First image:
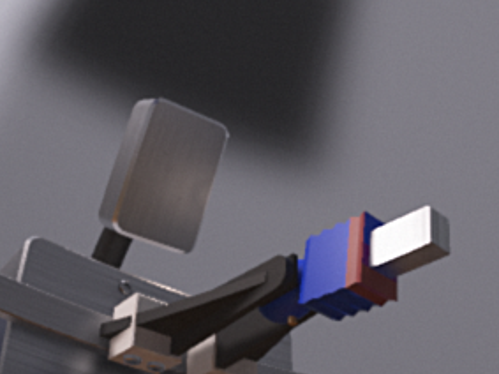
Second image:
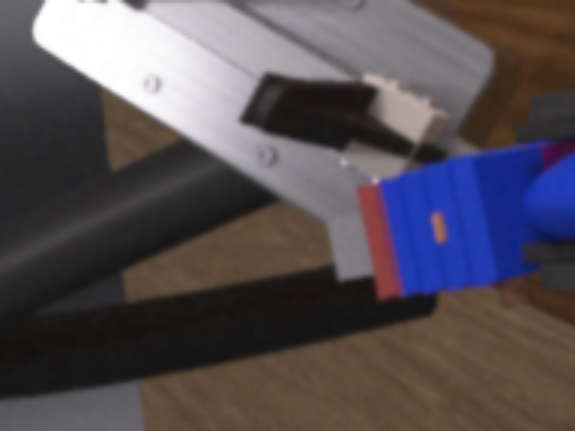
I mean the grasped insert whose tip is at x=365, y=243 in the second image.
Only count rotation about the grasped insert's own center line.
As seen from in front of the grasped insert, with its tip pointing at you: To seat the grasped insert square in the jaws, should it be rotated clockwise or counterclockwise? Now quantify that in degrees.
Counterclockwise, 6 deg

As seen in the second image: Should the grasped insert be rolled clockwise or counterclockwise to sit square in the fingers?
Clockwise
